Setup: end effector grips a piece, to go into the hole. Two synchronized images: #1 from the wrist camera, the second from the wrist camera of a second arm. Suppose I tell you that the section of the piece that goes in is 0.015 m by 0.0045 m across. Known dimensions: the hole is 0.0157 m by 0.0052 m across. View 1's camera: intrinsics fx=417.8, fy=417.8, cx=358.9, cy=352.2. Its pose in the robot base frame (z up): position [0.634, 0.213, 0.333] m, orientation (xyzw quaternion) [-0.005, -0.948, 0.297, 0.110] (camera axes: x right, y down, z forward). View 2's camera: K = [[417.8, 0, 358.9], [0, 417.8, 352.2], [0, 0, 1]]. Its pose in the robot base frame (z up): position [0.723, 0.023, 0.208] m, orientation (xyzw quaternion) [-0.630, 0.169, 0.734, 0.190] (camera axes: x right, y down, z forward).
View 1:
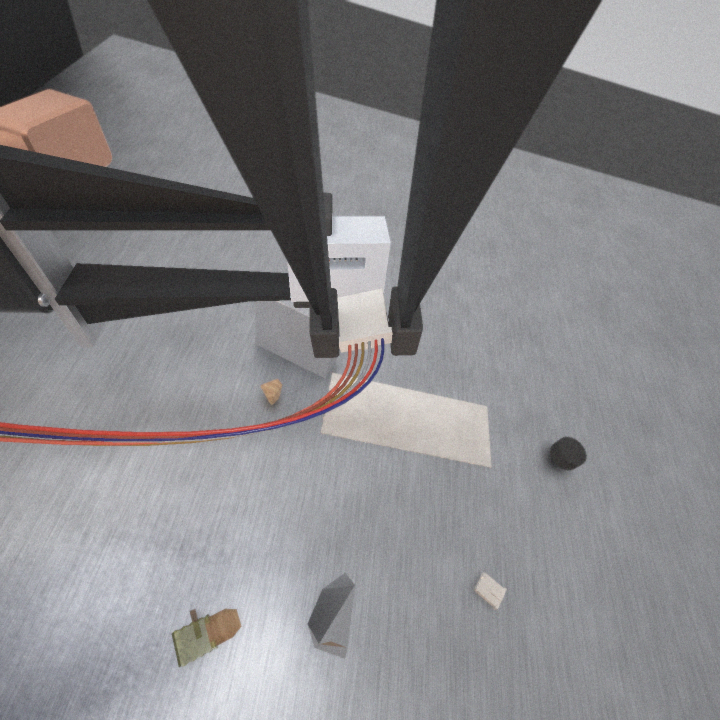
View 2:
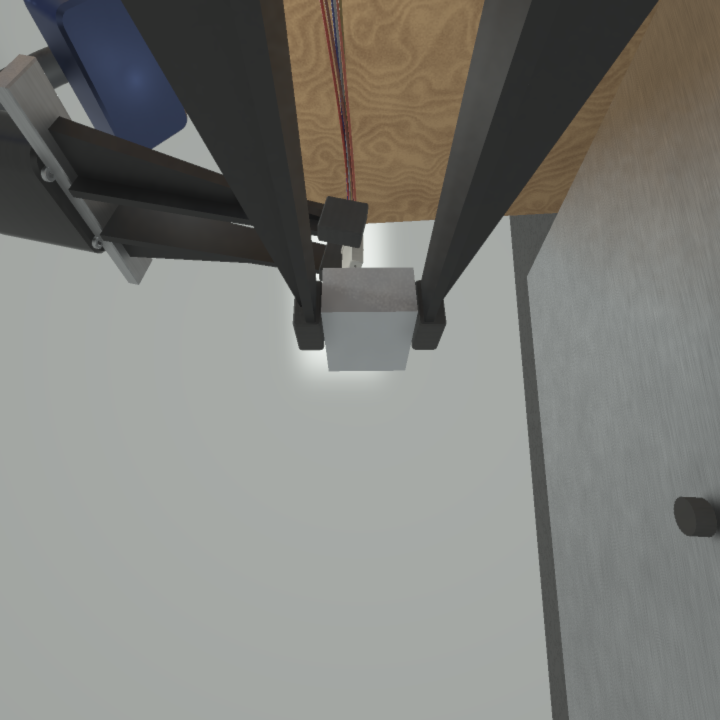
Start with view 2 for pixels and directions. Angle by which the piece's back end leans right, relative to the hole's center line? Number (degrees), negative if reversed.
1

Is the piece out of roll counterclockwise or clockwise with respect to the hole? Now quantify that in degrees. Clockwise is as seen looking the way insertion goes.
15° counterclockwise

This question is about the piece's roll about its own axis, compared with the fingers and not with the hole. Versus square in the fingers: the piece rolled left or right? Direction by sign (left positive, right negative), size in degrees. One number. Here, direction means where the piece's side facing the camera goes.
-12

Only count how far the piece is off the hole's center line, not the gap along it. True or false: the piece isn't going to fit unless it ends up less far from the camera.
True
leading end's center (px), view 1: (360, 297)
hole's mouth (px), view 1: (343, 263)
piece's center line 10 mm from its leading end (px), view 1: (363, 319)
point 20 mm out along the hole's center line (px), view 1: (347, 303)
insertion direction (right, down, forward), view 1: [-0.09, -0.78, 0.62]
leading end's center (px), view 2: (352, 275)
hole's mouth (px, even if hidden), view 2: (352, 306)
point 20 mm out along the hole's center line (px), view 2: (352, 261)
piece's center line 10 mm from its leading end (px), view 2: (352, 254)
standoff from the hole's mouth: 17.4 mm
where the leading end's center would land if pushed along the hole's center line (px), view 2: (352, 314)
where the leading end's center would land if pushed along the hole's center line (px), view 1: (356, 263)

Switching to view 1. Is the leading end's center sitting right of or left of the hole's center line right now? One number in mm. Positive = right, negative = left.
4.5
